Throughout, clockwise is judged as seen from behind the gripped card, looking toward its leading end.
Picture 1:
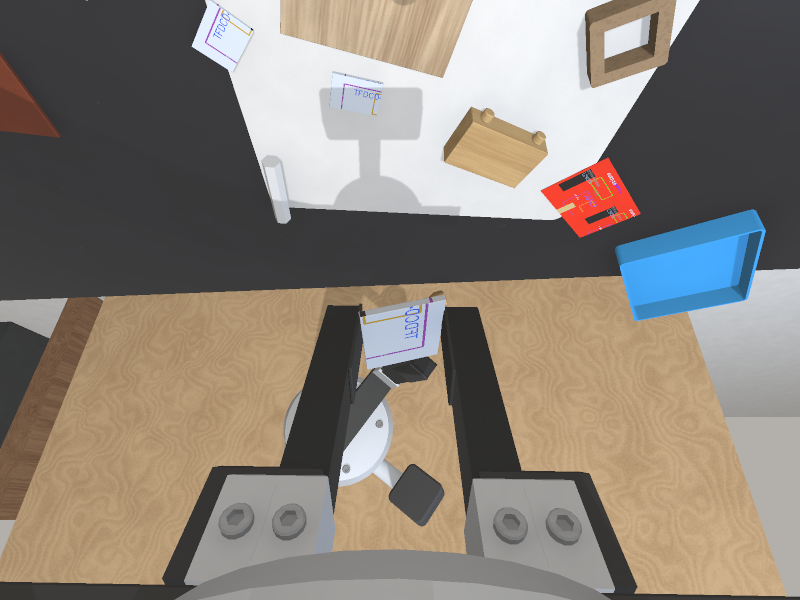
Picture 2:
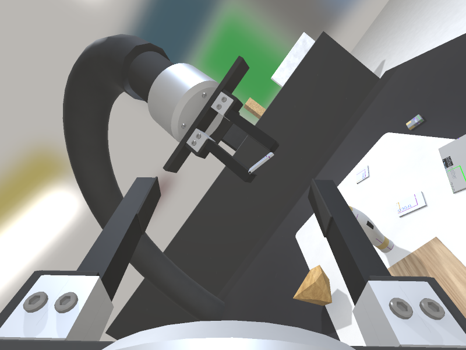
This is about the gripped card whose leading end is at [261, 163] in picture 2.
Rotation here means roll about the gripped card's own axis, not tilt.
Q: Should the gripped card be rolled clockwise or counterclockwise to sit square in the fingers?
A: clockwise
